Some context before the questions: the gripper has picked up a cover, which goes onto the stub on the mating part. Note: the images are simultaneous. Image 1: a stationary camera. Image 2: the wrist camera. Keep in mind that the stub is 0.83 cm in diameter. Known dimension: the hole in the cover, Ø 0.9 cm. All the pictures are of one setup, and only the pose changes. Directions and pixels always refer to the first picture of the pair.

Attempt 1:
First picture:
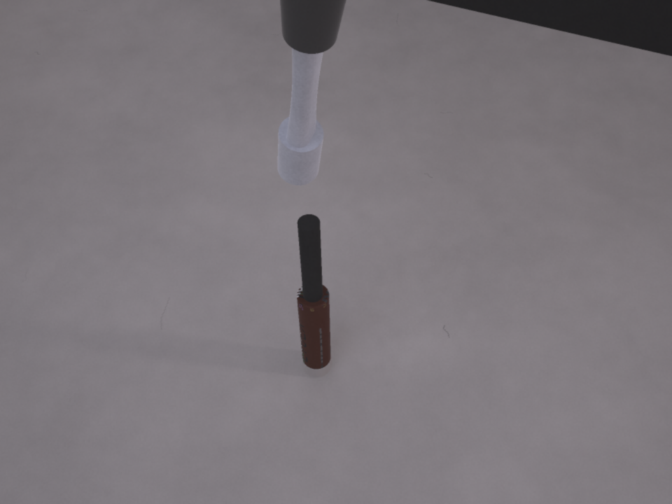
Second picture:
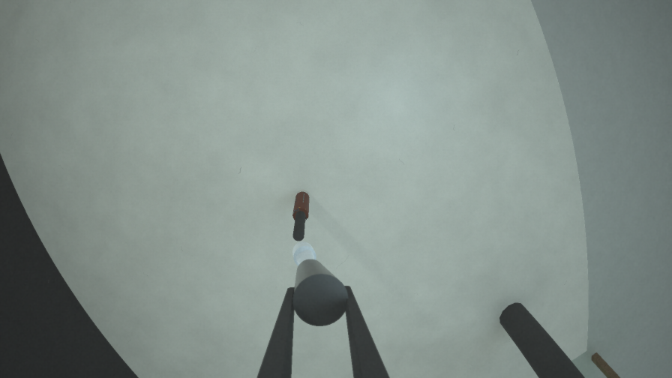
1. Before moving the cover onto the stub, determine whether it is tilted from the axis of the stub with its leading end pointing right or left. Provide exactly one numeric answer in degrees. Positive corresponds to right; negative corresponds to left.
-5
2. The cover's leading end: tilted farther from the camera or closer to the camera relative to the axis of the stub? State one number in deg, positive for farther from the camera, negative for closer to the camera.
16
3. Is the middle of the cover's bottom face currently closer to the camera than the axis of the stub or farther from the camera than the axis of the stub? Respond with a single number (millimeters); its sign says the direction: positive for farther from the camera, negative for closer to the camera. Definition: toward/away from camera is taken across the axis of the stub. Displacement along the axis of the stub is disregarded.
-4
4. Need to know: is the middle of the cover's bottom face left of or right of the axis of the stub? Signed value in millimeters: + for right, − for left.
-2
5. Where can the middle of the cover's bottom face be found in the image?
[298, 167]
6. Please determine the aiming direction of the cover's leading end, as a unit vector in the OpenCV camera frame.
[-0.10, 0.41, 0.91]
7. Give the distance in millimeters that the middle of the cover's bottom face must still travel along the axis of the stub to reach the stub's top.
30 mm

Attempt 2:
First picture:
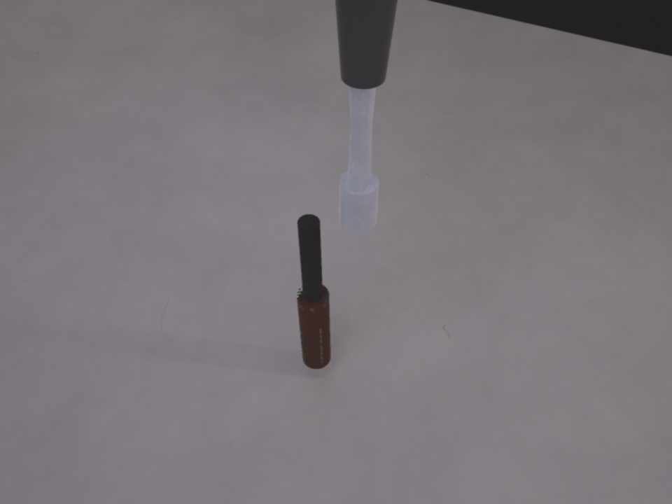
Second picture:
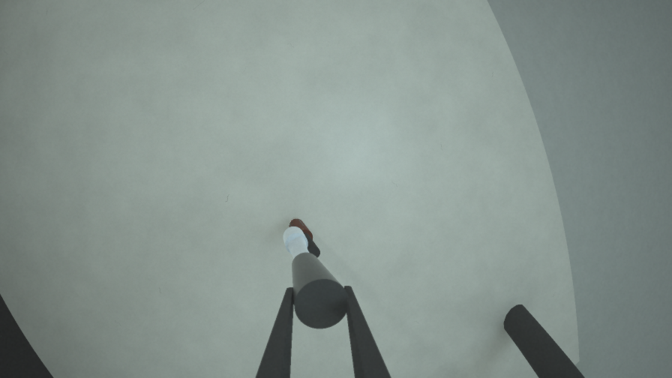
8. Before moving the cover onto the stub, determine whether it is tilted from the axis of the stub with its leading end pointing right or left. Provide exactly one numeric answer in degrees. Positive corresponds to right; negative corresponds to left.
0
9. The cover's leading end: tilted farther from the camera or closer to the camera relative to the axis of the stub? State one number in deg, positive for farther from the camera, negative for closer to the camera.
-1
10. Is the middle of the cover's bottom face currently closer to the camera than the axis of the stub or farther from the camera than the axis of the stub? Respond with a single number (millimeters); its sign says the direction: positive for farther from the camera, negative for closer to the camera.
-1
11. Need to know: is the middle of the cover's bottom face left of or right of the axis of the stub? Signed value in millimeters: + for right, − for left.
18
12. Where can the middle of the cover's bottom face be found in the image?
[357, 221]
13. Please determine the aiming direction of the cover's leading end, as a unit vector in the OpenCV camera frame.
[0.00, 0.66, 0.75]
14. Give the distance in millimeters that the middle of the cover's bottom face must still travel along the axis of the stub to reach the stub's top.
1 mm
